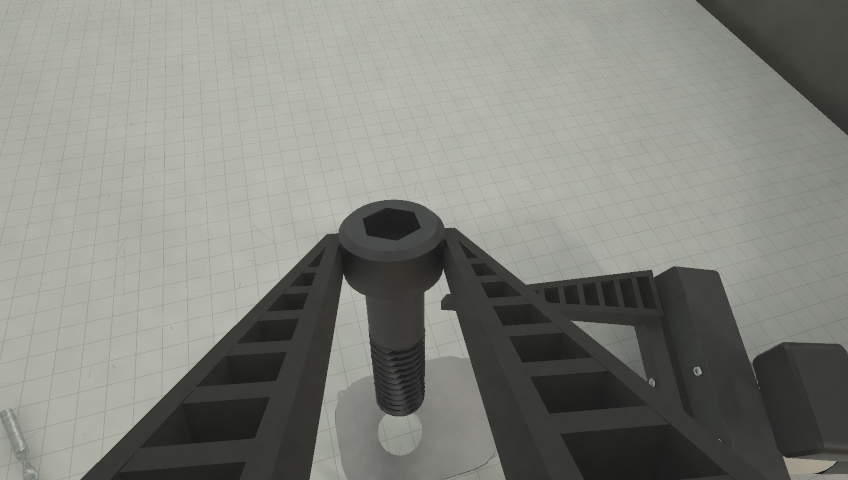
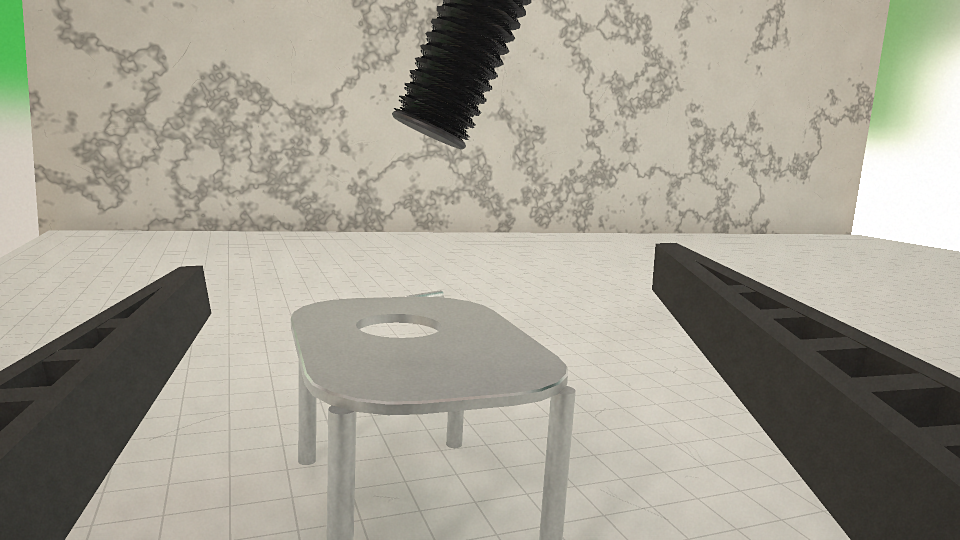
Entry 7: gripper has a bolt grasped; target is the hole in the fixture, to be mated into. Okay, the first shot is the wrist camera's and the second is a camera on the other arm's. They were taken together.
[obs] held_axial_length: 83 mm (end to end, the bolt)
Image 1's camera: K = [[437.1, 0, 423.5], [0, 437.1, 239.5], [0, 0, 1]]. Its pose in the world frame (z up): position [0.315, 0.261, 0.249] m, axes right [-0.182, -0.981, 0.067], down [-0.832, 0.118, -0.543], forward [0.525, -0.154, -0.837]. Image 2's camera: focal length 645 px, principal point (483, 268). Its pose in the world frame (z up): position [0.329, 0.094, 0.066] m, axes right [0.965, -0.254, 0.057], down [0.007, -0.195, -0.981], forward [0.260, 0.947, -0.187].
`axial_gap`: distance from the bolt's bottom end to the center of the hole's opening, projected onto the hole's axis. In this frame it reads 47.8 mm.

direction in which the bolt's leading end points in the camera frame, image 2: [-0.41, 0.91, 0.08]
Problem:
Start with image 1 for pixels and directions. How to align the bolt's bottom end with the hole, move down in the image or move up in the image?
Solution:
down
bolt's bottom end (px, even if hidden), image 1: (400, 395)
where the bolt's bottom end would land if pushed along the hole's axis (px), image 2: (420, 324)
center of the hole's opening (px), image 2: (399, 325)
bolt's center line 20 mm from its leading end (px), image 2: (462, 55)
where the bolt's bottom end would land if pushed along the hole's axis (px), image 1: (398, 419)
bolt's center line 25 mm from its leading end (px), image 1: (398, 354)
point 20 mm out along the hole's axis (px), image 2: (401, 246)
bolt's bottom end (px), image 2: (428, 133)
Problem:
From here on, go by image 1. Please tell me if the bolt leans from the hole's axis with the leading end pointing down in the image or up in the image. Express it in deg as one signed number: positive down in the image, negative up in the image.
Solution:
21
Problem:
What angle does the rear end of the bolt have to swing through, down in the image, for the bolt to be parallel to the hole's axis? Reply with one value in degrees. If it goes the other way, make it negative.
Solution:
21
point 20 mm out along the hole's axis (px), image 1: (401, 423)
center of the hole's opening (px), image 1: (400, 430)
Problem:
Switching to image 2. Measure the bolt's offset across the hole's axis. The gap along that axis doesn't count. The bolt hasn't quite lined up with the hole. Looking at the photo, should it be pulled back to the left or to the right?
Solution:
It should be pulled back to the left.
